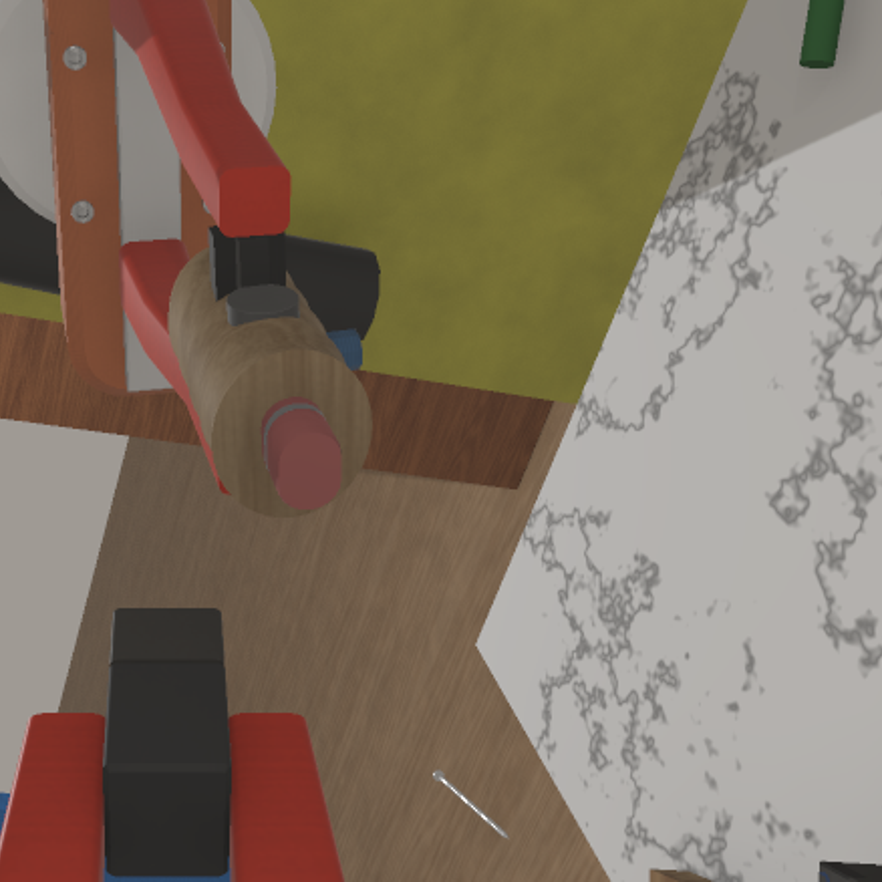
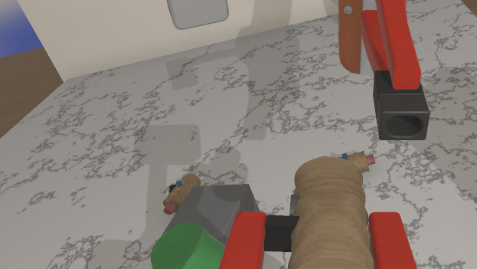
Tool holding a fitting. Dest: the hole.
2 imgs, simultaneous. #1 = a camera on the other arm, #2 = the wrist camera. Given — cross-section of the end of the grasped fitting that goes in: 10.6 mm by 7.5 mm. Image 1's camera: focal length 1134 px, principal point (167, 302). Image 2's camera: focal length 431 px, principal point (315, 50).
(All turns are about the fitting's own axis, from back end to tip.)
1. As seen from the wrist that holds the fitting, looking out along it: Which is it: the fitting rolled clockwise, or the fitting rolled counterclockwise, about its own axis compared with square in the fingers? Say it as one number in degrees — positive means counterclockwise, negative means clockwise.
-2.8
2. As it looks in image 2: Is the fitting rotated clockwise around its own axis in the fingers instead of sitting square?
yes
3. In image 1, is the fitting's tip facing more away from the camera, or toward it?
toward
